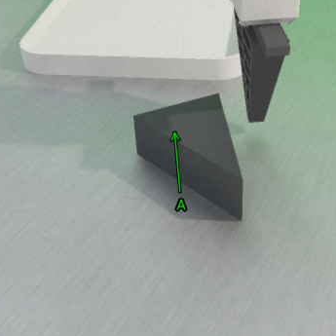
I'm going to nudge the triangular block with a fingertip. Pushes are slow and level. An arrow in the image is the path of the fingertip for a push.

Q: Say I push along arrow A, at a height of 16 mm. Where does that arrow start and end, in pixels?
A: From (180, 191) to (174, 132)

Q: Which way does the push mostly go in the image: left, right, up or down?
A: up

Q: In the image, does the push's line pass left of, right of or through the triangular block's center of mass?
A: Left of it

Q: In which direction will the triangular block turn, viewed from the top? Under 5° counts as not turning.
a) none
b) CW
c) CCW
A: b
